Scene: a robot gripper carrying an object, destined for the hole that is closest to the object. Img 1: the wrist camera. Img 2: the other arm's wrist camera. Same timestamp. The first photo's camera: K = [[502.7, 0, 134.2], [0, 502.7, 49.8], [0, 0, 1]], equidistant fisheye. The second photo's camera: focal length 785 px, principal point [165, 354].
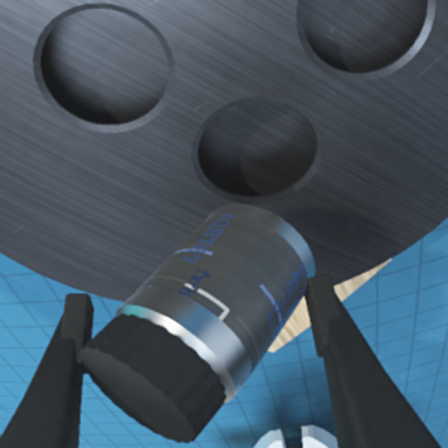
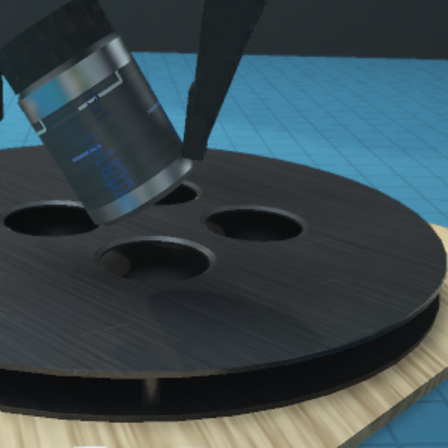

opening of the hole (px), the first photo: [258, 154]
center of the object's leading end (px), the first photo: [261, 248]
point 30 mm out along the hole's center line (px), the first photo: [268, 221]
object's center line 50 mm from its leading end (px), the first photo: [154, 376]
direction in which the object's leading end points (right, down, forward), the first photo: [0.64, -0.38, 0.67]
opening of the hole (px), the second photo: [155, 257]
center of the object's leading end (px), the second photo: [146, 197]
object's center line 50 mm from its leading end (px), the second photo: [55, 48]
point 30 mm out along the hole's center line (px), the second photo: [157, 170]
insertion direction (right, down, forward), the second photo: [-0.03, 0.88, 0.48]
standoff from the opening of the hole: 26 mm
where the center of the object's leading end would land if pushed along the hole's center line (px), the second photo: [145, 274]
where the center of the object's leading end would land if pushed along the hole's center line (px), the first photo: [255, 191]
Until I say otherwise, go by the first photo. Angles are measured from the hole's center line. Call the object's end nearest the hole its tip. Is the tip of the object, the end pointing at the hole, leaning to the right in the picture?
Yes
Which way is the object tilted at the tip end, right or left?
Right
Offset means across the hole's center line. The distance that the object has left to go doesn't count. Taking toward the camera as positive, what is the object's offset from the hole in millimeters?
-15 mm
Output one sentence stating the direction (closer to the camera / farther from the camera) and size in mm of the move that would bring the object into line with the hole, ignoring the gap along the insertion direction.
Move it 15 mm closer to the camera.
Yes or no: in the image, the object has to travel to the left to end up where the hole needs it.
No
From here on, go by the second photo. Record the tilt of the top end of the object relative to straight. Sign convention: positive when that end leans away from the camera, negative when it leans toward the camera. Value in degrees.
6°
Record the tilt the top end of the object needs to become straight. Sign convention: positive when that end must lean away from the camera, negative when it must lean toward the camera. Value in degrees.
-6°
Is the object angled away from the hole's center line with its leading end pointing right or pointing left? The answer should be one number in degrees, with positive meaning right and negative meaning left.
33
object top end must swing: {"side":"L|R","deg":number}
{"side":"R","deg":33}
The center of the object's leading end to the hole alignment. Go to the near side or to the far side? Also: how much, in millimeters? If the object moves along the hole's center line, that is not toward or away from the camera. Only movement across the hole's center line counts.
far side, 15 mm
